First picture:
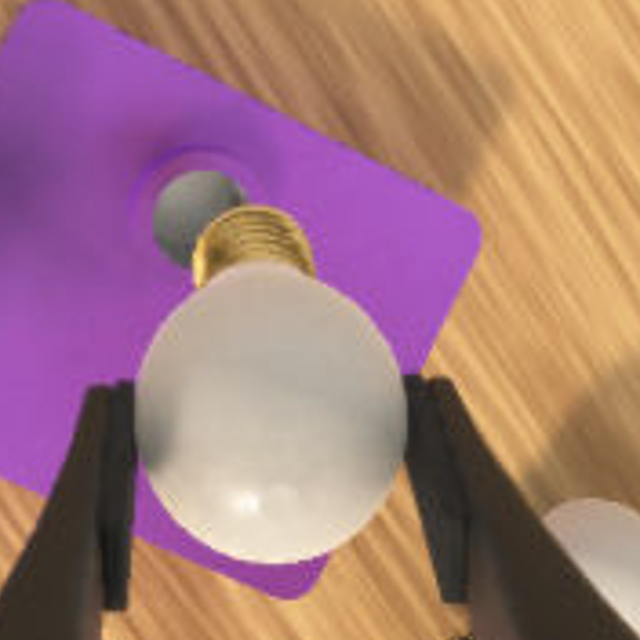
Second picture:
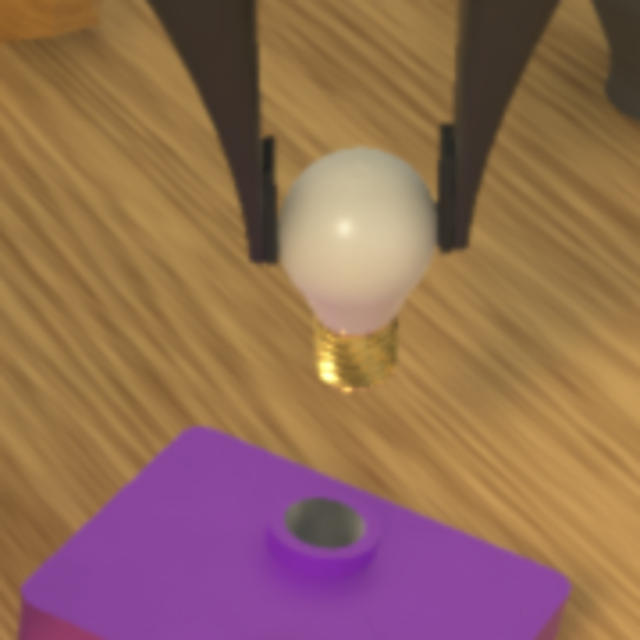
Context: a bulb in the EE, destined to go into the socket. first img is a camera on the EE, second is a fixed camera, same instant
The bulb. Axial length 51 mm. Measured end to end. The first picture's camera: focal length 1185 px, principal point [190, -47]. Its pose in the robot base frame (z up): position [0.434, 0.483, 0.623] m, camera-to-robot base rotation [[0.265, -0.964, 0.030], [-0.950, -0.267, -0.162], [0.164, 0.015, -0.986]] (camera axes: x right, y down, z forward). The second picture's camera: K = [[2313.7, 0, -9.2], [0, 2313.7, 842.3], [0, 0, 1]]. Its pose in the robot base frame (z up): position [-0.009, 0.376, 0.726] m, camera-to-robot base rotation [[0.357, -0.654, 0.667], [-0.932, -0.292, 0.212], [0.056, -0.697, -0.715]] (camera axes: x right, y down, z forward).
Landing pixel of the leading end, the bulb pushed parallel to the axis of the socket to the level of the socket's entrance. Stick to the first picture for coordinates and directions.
[205, 197]
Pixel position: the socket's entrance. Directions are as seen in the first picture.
[202, 220]
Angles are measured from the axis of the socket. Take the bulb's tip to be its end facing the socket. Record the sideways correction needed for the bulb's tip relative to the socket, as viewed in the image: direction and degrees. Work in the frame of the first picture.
Left, 9°
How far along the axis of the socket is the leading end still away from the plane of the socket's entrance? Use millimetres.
38.2 mm
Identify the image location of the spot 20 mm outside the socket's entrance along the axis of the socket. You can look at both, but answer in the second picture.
[339, 447]
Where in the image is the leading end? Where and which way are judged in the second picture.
[356, 363]
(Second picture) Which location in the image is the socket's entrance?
[324, 523]
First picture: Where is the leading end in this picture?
[253, 255]
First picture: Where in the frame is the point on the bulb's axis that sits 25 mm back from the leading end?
[263, 355]
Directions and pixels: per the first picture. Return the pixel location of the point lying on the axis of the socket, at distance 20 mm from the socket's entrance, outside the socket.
[225, 250]
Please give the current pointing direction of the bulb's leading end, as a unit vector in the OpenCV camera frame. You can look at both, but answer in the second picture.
[0.13, 0.53, 0.84]
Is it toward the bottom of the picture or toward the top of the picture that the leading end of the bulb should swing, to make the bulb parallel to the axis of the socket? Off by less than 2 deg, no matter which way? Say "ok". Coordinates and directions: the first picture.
down
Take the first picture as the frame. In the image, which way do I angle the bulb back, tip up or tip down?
Tip down
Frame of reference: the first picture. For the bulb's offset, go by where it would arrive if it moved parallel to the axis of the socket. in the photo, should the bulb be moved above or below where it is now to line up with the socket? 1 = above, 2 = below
2
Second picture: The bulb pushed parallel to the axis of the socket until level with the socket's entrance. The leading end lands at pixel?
[326, 511]
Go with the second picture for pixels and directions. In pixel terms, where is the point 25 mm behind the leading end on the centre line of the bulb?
[356, 273]
